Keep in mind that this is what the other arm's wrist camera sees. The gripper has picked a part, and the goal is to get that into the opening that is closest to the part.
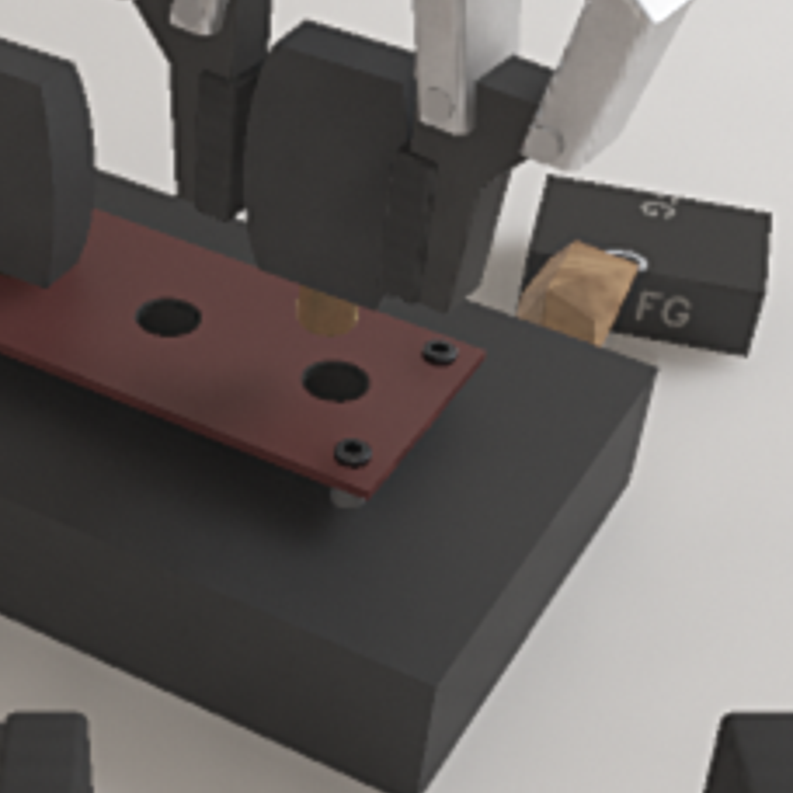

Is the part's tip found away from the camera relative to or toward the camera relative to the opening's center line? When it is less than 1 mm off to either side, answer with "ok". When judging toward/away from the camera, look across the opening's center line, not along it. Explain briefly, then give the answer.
Lower end at (326, 319), opening at (335, 381)
Gap along the axis ≈ 9.8 mm
Pushed straight in, it lands at (321, 372)
Its miss has a component of 7.0 px away from the camera
Scale that way ≈ 3.95 px/mm
Offset = 7.0 / 3.95 = 1.8 mm
So: Away
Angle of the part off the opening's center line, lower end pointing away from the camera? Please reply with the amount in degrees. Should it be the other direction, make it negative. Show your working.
If it were straight, the part would be seen about 55° from end-on
It's seen about 55° from end-on
Its upper end leans 55 - 55 = 0°
So: 0
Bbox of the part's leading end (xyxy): [298, 303, 355, 336]
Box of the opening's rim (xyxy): [303, 361, 367, 400]
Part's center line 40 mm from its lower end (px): (350, 73)
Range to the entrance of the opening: 27.7 cm
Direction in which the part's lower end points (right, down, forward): [-0.05, 0.74, 0.67]
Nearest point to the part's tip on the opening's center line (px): (341, 328)
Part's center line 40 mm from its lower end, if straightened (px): (351, 74)
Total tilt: 0 deg
